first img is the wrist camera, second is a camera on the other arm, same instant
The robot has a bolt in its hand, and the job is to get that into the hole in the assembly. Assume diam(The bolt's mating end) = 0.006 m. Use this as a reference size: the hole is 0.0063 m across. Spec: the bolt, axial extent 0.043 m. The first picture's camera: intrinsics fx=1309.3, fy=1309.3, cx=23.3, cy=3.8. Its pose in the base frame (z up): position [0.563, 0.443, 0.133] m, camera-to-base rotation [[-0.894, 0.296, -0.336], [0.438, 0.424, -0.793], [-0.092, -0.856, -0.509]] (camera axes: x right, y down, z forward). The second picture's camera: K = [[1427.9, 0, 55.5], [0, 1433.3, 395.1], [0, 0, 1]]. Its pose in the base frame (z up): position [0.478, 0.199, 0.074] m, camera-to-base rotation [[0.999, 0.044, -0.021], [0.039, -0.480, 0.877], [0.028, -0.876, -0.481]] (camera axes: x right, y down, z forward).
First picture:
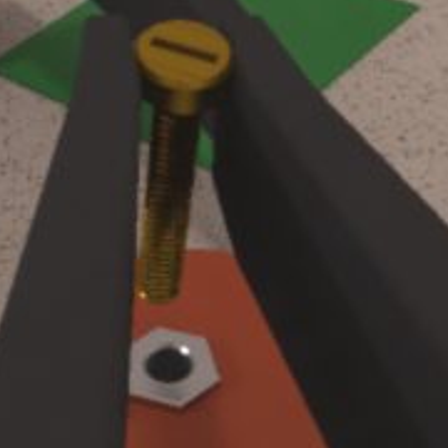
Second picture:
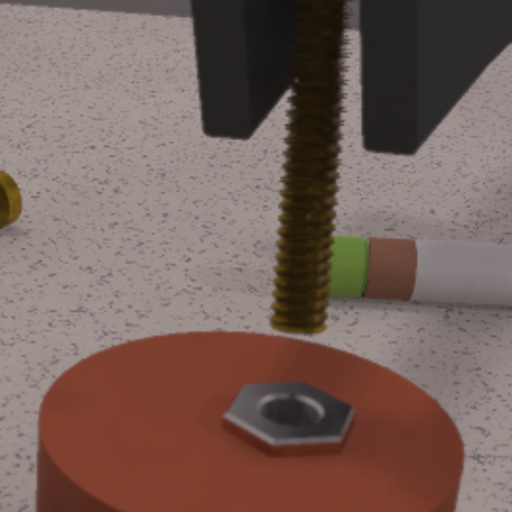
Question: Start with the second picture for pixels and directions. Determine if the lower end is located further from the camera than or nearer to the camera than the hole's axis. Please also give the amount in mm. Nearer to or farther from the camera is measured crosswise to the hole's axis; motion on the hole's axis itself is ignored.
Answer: Nearer, 3 mm

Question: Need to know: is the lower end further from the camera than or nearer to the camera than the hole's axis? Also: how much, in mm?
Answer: Nearer, 3 mm

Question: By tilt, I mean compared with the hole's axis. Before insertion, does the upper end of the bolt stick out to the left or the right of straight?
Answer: left

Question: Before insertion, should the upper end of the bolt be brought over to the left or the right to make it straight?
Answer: right

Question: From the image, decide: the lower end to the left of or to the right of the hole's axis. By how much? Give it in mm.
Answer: 0 mm

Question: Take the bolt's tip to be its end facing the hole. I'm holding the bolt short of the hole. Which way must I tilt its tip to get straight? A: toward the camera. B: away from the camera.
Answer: B

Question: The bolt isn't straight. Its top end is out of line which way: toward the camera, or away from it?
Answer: away
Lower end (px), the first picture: (158, 287)
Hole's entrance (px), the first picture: (168, 363)
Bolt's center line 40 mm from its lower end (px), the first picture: (182, 67)
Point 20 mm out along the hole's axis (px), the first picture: (162, 250)
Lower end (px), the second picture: (297, 327)
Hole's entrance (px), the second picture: (290, 409)
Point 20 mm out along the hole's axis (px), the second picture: (311, 233)
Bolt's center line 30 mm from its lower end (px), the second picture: (323, 19)
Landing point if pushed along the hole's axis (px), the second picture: (286, 422)
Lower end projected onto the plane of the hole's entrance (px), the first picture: (161, 347)
